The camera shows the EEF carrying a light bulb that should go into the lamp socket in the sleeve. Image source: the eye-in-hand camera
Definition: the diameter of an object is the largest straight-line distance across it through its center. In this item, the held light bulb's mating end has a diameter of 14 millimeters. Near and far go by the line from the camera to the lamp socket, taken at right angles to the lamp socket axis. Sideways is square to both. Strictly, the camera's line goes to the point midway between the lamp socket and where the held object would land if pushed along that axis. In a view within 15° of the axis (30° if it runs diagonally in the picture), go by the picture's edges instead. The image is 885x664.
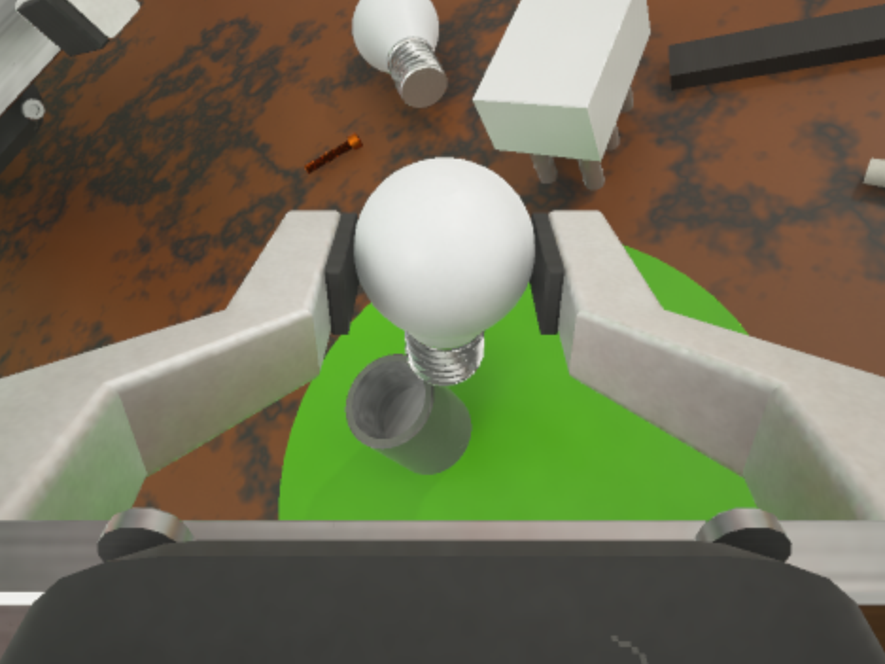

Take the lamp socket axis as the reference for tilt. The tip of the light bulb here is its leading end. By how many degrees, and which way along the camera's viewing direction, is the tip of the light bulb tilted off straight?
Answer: 10.6° away from the camera
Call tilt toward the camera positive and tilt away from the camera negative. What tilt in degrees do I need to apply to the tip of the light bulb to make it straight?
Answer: +10.6°
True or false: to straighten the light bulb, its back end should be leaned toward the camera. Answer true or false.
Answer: false
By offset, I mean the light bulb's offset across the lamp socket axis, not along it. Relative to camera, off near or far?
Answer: Near
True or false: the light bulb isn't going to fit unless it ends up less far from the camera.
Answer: False
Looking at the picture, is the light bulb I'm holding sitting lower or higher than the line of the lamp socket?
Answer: higher
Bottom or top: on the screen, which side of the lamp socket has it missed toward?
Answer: top
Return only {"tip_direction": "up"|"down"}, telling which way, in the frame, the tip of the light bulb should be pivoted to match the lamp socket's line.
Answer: {"tip_direction": "up"}
